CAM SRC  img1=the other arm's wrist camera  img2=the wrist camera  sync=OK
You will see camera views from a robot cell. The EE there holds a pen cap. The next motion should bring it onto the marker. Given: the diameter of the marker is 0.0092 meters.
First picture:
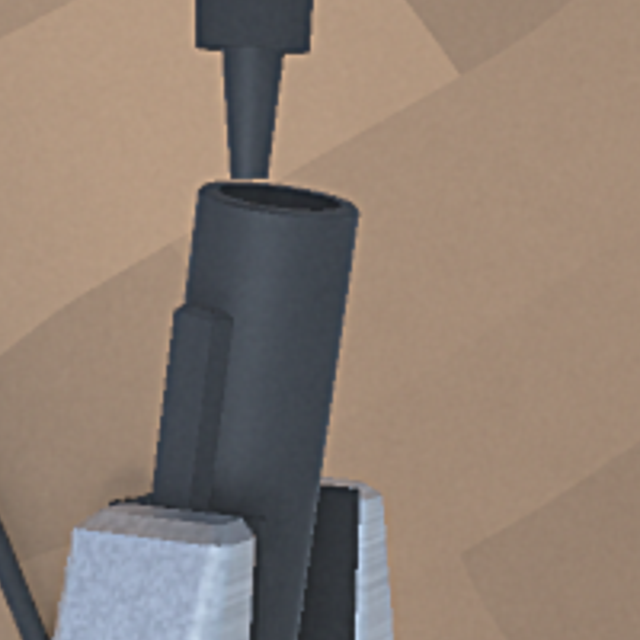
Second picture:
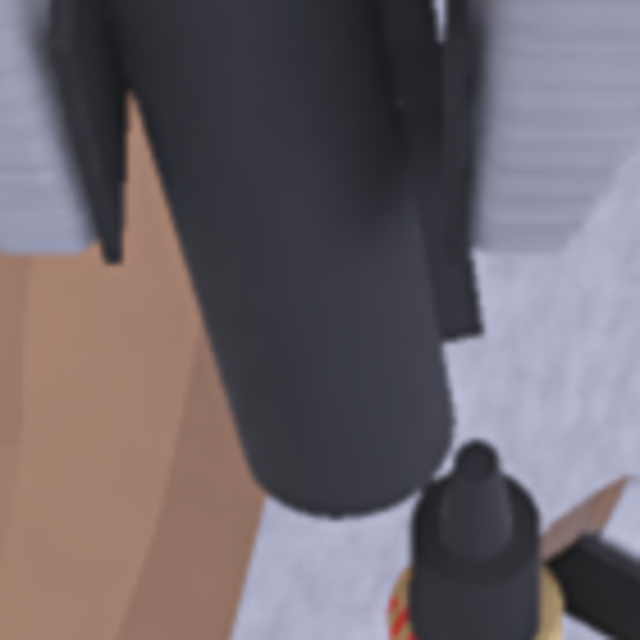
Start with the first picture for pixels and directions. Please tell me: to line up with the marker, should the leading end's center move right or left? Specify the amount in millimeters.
left, 2 mm

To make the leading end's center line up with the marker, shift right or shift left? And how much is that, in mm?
left, 2 mm

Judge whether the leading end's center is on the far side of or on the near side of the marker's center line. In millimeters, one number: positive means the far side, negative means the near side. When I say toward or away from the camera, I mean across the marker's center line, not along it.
+7

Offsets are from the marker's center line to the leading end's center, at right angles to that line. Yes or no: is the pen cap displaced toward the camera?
No

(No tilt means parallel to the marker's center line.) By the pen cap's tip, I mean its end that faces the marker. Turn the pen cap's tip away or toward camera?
away

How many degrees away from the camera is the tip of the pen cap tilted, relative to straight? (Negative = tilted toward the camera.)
-9°

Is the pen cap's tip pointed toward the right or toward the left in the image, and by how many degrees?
Toward the right, 6°
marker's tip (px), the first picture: [249, 179]
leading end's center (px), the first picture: [279, 196]
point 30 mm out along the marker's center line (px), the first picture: [235, 585]
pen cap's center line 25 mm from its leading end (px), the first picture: [238, 501]
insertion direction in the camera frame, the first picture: [0.04, -1.00, -0.06]
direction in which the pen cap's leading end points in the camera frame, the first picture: [0.14, -0.97, -0.22]
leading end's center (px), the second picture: [349, 432]
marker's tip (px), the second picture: [476, 460]
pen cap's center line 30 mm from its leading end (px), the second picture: [260, 60]
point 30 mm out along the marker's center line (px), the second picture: [479, 179]
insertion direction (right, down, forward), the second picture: [0.02, 0.32, 0.95]
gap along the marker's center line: 1 mm
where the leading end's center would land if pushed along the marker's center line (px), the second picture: [350, 442]
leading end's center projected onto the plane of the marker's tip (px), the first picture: [280, 180]

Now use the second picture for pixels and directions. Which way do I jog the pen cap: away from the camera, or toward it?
toward

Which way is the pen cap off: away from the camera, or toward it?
away
